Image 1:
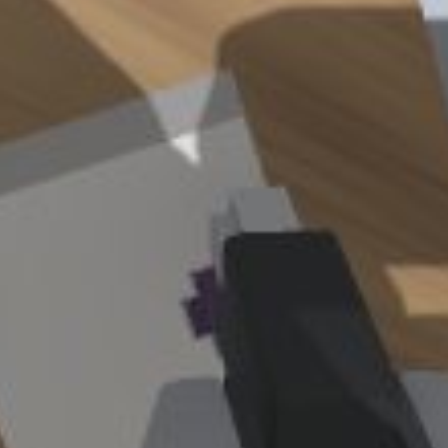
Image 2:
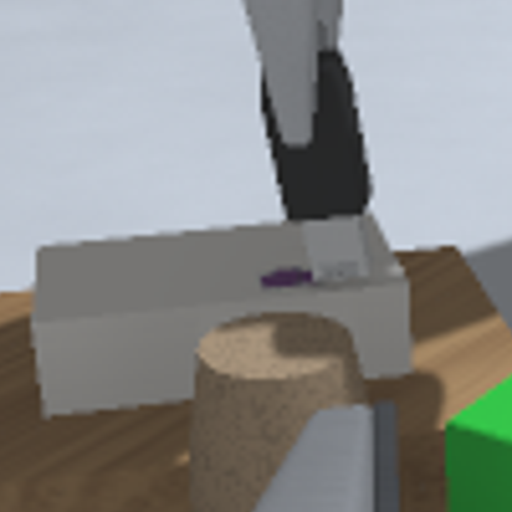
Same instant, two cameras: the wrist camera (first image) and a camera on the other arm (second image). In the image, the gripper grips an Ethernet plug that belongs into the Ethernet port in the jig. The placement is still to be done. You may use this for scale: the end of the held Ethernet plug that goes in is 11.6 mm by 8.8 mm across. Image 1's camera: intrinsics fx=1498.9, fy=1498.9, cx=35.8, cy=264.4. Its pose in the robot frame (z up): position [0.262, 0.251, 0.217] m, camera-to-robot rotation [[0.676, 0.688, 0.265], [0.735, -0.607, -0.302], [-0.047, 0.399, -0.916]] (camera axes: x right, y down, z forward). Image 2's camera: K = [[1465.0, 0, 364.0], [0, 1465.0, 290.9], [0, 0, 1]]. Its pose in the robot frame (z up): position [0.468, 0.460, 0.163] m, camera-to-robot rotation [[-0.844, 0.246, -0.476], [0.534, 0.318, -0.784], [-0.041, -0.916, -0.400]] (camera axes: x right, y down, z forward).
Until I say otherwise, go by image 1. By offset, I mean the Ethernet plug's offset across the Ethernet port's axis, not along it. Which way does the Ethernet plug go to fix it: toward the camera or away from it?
Away from the camera, 11.2 mm.

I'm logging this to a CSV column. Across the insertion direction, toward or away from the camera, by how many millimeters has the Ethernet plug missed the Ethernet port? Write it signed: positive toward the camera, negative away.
11.2
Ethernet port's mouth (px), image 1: [232, 306]
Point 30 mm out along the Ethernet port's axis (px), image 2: [281, 143]
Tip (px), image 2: [343, 271]
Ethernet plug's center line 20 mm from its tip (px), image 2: [325, 184]
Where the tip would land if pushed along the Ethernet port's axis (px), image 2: [344, 284]
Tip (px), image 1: [254, 228]
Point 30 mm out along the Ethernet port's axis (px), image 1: [252, 423]

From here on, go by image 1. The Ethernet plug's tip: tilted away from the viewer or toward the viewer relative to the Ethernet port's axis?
Toward

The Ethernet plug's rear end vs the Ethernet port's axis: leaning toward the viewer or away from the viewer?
Away
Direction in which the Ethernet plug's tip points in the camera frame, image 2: [0.18, 0.88, 0.45]
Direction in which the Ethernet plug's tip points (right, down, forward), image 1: [-0.04, -0.51, 0.86]

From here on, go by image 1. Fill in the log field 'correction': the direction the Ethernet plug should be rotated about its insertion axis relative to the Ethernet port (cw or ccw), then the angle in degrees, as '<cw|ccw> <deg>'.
ccw 18
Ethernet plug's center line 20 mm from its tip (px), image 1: [284, 316]
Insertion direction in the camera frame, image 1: [0.05, -0.40, 0.92]
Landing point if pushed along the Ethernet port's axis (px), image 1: [252, 219]
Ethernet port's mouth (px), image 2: [290, 279]

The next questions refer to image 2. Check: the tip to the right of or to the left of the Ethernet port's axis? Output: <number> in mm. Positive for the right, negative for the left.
11.2

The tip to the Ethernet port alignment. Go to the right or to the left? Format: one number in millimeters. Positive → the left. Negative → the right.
11.2

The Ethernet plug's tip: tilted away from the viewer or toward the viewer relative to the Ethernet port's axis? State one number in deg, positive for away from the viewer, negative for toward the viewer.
3
